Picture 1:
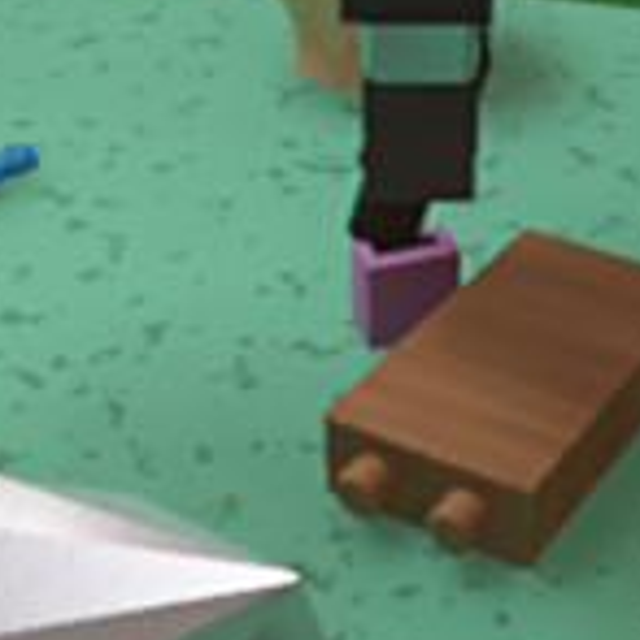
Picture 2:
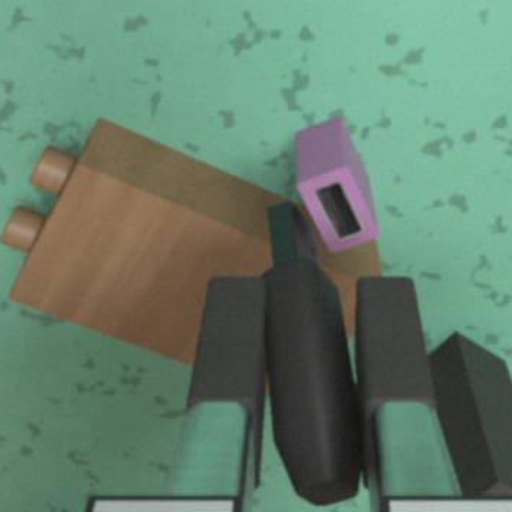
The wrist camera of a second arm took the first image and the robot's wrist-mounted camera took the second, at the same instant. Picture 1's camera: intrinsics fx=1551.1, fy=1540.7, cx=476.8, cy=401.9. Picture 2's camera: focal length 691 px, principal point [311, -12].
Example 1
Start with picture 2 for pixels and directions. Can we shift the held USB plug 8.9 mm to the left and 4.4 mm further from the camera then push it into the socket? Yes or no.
No. That move goes the wrong way. Swing the held USB plug's tail end 5° to the left and 18° nearer to the camera, pivoting on its leading end. Move the held USB plug 8.9 mm to the right and 4.4 mm further from the camera. Then guide it straight in.
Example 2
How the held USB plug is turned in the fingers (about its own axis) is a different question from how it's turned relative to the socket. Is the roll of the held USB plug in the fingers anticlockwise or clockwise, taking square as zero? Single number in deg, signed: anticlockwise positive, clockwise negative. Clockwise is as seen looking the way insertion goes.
22
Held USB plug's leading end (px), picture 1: [380, 239]
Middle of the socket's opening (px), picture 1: [405, 245]
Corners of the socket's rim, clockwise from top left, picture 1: [367, 244], [432, 232], [442, 245], [376, 258]
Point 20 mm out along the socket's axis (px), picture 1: [404, 144]
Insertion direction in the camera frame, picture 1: [-0.02, 0.80, 0.60]
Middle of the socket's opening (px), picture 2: [339, 211]
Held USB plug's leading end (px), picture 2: [291, 218]
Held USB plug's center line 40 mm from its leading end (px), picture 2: [325, 480]
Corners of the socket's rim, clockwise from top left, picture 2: [314, 190], [339, 181], [362, 230], [338, 239]
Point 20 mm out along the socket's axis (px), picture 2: [348, 292]
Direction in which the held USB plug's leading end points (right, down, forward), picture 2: [-0.14, -0.62, 0.77]
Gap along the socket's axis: 6.5 mm
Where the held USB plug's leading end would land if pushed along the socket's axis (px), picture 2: [291, 195]
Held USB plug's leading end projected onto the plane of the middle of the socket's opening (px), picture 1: [380, 271]
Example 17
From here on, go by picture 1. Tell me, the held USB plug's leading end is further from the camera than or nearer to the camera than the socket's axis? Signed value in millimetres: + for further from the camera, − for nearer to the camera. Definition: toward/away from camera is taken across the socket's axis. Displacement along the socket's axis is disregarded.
-8.9
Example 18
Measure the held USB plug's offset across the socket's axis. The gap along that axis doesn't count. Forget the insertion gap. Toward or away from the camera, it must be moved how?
Away from the camera
